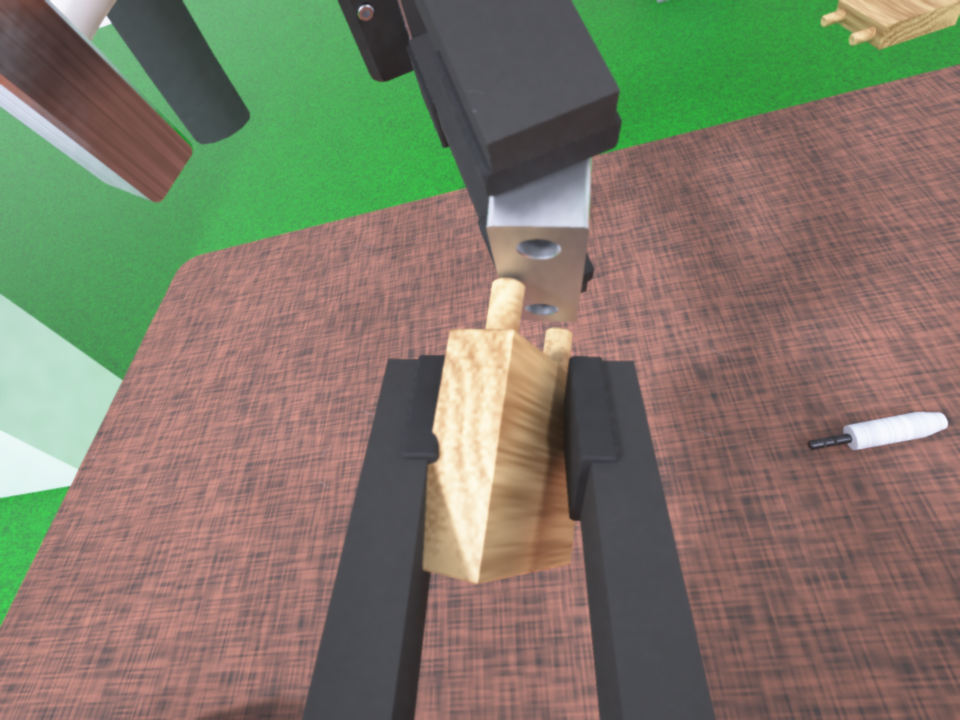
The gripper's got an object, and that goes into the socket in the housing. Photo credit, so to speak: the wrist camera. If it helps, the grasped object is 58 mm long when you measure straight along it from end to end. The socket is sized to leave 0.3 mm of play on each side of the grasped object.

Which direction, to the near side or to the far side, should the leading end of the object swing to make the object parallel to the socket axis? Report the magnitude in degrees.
Far side, 1°
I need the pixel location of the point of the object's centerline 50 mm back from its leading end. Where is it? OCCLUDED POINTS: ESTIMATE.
[507, 529]
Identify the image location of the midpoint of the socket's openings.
[540, 283]
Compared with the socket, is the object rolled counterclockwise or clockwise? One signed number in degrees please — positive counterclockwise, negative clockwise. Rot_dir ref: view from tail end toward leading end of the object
20
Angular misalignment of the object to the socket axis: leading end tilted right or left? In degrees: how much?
Right, 4°
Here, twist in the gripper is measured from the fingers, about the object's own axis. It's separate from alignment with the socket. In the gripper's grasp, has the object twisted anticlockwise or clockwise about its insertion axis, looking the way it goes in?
Anticlockwise
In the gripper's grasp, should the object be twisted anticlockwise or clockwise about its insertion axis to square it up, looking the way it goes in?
Clockwise
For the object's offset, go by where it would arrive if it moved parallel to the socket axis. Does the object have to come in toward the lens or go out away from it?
in
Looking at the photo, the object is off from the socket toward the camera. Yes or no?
No
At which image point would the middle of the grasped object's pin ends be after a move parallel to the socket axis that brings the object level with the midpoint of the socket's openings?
[537, 307]
